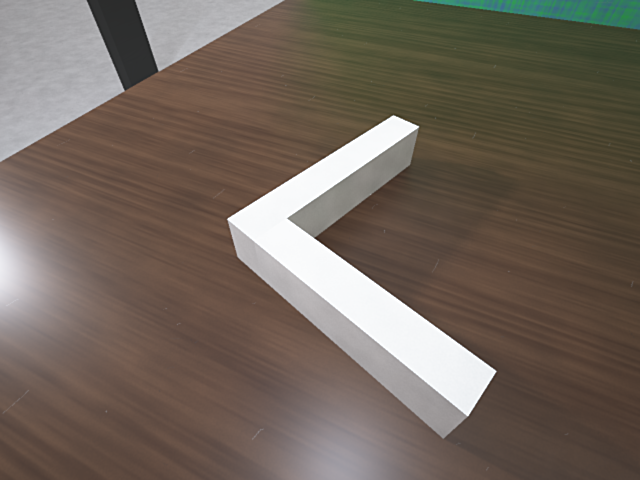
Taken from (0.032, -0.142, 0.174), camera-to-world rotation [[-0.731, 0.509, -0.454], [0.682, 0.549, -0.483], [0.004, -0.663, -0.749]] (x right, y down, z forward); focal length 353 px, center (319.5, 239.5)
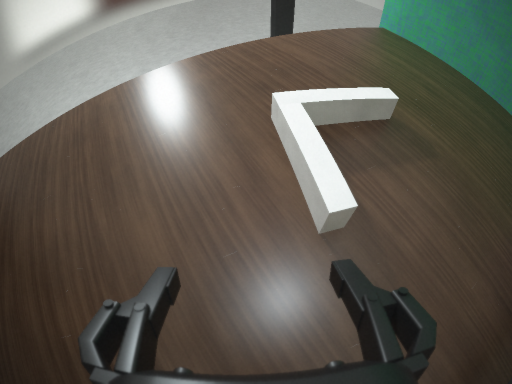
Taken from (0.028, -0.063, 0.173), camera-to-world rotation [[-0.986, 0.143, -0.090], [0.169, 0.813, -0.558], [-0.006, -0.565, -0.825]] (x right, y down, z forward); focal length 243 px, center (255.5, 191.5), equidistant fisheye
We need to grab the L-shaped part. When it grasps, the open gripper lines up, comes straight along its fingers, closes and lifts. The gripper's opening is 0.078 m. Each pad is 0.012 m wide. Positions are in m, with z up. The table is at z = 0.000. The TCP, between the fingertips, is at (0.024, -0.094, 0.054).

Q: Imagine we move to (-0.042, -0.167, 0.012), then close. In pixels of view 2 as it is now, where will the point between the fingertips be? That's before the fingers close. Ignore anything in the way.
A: (319, 188)

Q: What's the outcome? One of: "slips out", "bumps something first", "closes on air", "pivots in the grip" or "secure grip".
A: secure grip

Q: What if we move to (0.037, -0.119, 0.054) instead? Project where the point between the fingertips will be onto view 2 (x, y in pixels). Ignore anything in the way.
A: (224, 235)

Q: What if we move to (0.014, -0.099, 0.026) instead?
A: (270, 276)
